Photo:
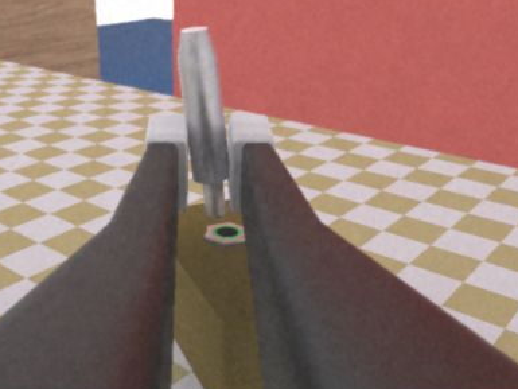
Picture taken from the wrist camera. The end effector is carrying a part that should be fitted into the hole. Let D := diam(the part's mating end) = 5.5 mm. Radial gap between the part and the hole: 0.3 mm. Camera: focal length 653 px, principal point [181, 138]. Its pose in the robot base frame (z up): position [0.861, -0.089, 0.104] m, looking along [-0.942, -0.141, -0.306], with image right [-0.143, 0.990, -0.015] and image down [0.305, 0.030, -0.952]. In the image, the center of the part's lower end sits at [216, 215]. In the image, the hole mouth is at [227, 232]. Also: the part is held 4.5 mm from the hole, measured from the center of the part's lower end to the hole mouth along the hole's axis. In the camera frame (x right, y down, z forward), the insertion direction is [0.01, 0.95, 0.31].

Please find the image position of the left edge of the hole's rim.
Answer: [215, 231]
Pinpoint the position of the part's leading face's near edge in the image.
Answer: [216, 218]
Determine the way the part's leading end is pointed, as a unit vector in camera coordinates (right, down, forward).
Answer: [0.13, 0.94, 0.31]
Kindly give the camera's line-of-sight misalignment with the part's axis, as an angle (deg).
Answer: 65
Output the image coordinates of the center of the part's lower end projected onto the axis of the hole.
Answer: [227, 216]
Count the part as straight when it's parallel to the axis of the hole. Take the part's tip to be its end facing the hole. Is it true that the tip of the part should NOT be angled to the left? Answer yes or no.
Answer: no
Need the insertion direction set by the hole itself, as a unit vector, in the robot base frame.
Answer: [0.00, 0.00, -1.00]
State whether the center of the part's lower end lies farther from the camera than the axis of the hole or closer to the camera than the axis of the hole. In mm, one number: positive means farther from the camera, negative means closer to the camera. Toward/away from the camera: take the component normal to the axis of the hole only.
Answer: 1.0
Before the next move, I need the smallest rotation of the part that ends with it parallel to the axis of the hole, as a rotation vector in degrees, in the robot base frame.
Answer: [-6, -1, 0]
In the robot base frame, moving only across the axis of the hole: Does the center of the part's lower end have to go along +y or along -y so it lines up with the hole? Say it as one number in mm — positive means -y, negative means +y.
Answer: -2.9
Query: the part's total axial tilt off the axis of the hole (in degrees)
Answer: 6
